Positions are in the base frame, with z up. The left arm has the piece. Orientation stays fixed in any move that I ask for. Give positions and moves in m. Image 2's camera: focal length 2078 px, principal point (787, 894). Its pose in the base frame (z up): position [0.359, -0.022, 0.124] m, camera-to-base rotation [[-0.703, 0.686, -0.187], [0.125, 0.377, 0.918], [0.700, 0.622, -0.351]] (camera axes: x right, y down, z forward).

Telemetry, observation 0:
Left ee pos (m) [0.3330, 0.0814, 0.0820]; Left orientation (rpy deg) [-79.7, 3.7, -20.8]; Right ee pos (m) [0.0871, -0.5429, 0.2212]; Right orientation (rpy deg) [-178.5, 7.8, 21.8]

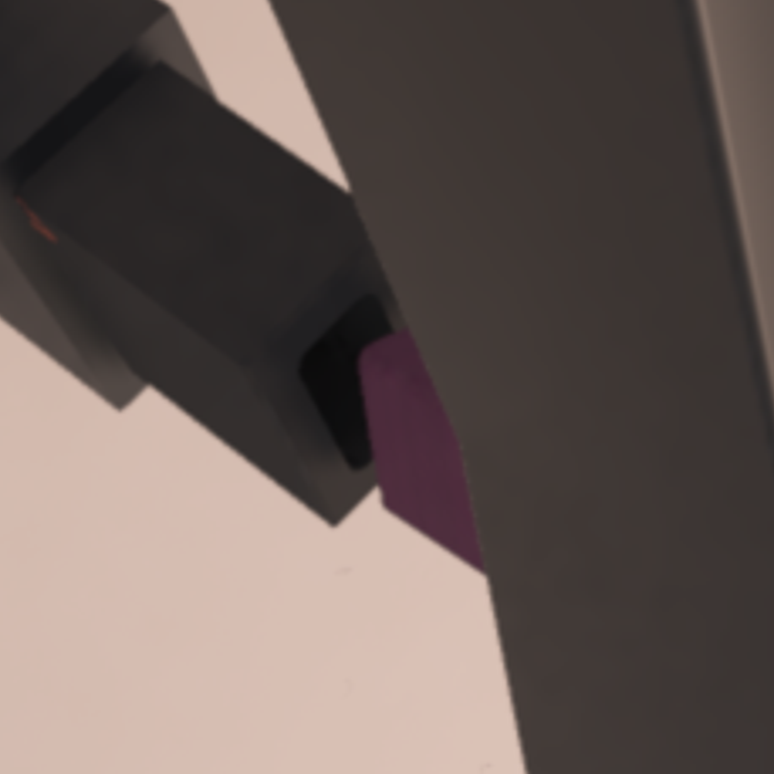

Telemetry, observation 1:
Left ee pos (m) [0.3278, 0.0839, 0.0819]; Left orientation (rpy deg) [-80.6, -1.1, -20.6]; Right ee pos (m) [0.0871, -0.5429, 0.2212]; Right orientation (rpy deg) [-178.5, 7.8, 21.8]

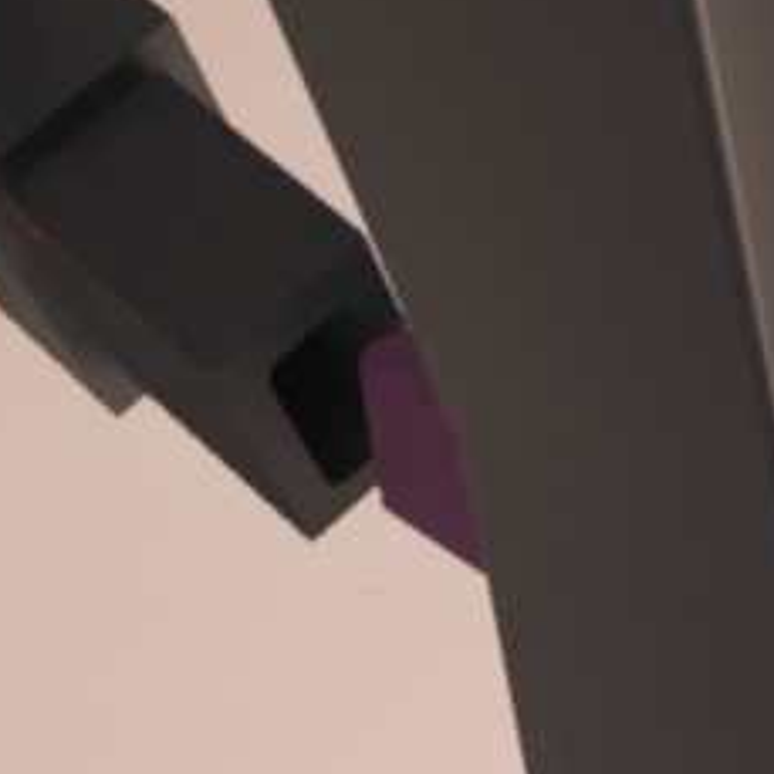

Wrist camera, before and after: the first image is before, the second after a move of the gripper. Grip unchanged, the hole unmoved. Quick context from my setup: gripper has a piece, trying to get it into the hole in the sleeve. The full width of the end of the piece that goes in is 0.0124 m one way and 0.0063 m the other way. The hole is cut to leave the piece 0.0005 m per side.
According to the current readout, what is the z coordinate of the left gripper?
0.0819 m
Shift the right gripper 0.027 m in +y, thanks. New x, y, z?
[0.0871, -0.5159, 0.2212]
